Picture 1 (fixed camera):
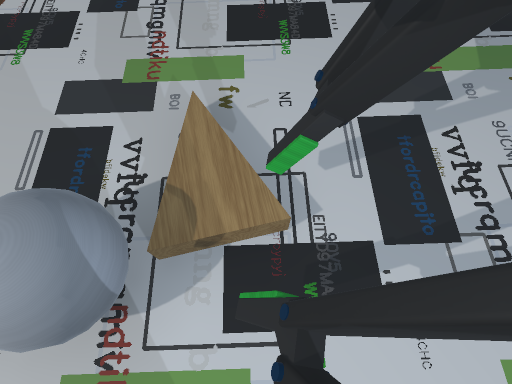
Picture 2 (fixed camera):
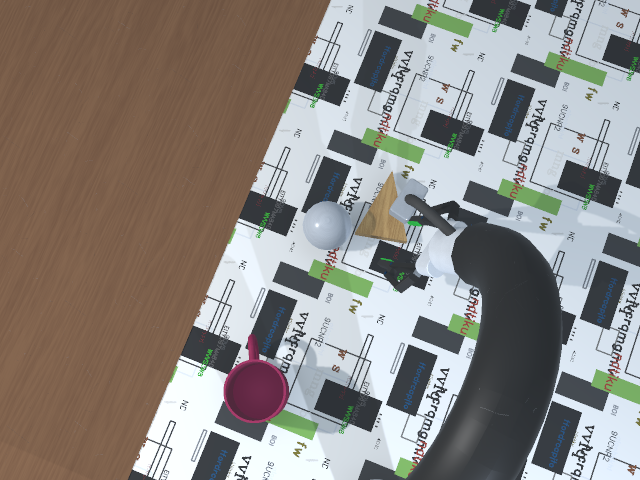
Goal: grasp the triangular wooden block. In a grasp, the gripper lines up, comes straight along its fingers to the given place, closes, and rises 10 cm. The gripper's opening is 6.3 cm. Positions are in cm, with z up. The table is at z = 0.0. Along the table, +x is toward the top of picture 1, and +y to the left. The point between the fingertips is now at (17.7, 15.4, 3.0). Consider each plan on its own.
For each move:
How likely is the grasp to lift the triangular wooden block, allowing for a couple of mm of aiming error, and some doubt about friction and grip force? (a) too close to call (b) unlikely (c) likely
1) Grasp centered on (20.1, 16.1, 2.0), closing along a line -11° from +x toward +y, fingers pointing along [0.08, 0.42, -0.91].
b
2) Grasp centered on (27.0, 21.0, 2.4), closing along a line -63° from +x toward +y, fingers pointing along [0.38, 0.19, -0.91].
b
